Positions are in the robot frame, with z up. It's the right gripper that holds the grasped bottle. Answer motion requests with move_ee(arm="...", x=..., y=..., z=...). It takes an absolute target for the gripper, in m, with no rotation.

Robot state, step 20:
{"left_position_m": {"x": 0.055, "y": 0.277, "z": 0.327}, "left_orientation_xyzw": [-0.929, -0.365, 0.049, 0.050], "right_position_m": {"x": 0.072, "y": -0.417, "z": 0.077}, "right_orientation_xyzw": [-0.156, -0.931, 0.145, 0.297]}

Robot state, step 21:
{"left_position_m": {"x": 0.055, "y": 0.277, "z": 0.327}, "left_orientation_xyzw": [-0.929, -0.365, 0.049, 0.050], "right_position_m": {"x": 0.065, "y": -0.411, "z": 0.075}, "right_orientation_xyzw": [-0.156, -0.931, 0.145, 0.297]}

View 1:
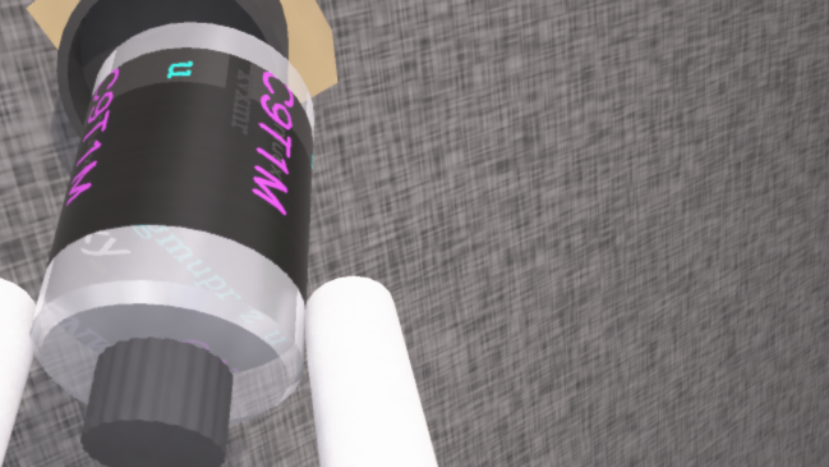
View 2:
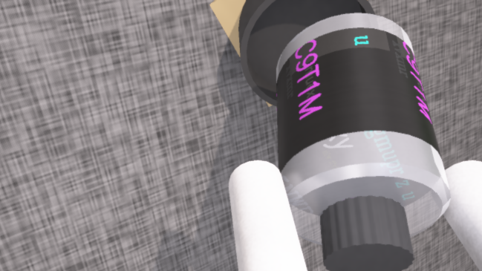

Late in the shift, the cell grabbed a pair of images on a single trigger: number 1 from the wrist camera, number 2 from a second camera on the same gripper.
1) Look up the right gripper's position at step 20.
{"x": 0.072, "y": -0.417, "z": 0.077}

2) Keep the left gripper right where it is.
move_ee(arm="left", x=0.055, y=0.277, z=0.327)
